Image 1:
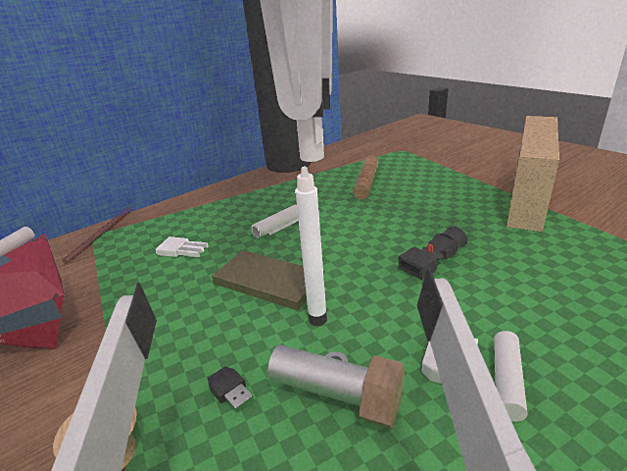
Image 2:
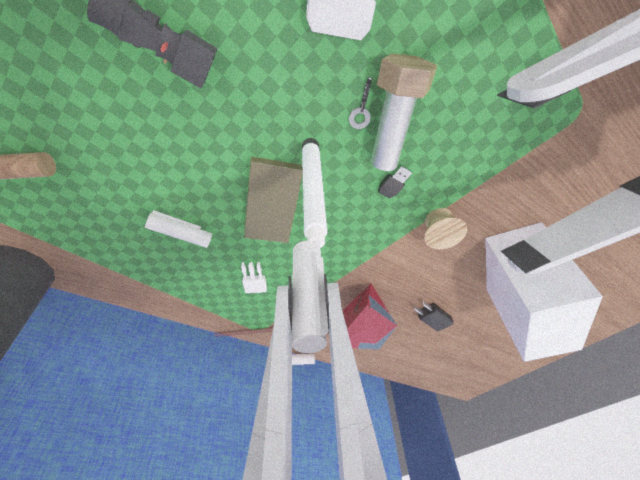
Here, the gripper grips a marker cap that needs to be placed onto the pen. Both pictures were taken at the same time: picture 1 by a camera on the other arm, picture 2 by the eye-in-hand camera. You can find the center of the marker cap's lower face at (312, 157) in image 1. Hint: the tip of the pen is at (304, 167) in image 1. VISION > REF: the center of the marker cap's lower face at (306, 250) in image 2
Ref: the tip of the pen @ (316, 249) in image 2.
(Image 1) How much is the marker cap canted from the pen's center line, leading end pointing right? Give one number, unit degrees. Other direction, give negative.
0
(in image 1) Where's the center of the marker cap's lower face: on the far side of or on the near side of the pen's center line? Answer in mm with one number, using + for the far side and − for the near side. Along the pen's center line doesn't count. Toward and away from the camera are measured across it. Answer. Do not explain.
3.8
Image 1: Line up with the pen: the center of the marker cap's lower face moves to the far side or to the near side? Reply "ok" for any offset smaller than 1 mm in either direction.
near side
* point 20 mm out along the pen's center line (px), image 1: (301, 132)
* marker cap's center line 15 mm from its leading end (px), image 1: (310, 131)
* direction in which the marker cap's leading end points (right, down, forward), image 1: [0.07, 0.86, 0.51]
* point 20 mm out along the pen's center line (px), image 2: (318, 278)
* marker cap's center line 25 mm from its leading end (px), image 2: (307, 289)
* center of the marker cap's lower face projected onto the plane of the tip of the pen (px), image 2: (306, 244)
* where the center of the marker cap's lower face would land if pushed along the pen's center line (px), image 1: (312, 164)
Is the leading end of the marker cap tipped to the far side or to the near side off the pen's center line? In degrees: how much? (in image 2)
0°
